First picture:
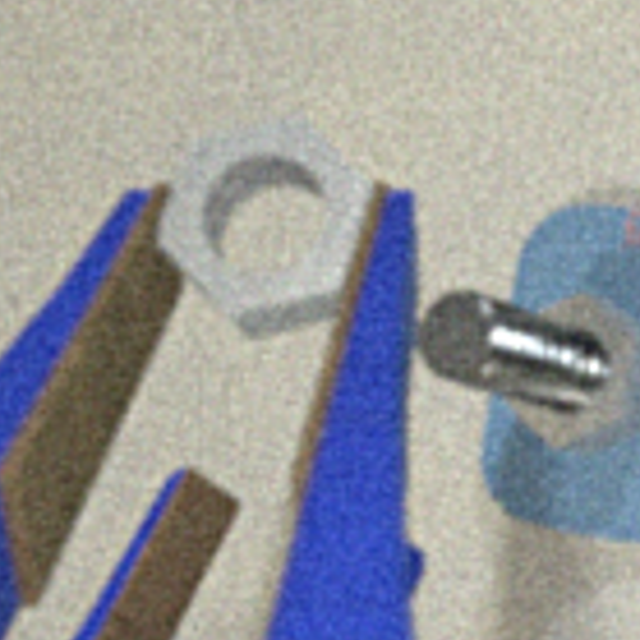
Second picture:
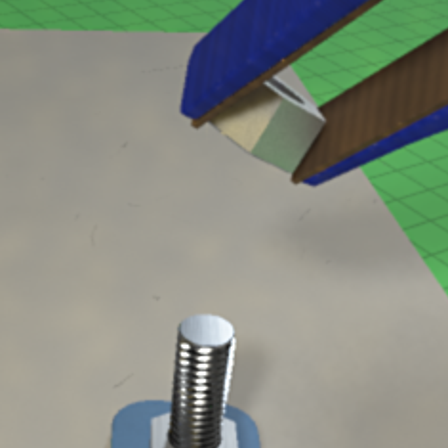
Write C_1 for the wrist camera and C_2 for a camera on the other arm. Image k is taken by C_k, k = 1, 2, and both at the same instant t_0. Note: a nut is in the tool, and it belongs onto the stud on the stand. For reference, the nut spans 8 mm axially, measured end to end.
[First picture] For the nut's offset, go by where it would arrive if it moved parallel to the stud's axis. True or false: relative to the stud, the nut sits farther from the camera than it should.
False

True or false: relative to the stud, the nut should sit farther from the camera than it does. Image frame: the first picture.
True

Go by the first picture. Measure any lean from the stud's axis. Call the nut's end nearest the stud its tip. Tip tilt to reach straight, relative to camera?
26° toward the camera.

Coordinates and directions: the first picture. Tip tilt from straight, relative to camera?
26° away from the camera.
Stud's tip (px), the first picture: (453, 334)
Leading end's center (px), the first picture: (282, 242)
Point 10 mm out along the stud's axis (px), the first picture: (397, 316)
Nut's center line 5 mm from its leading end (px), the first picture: (272, 225)
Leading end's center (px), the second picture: (242, 137)
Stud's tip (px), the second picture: (206, 329)
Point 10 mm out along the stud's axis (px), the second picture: (212, 277)
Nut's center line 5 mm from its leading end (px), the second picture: (261, 105)
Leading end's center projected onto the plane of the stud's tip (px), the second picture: (218, 320)
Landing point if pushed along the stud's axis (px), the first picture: (477, 308)
